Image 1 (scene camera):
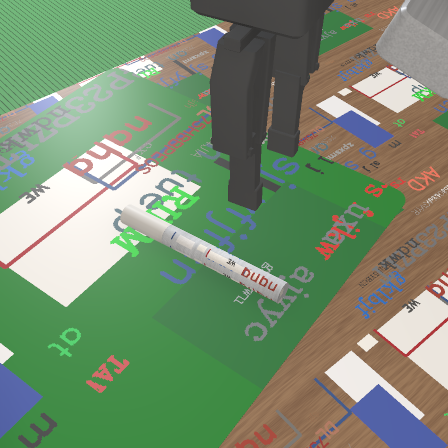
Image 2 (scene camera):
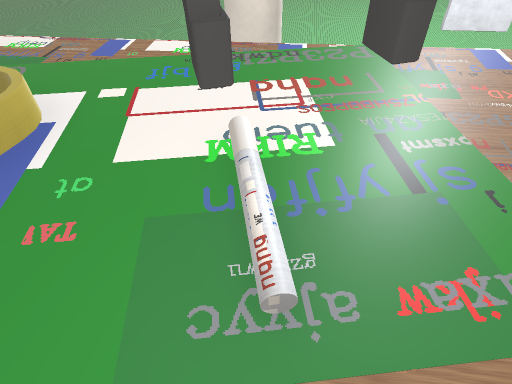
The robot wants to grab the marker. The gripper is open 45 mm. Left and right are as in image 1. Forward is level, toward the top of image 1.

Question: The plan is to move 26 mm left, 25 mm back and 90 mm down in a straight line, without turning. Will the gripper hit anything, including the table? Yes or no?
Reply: Yes
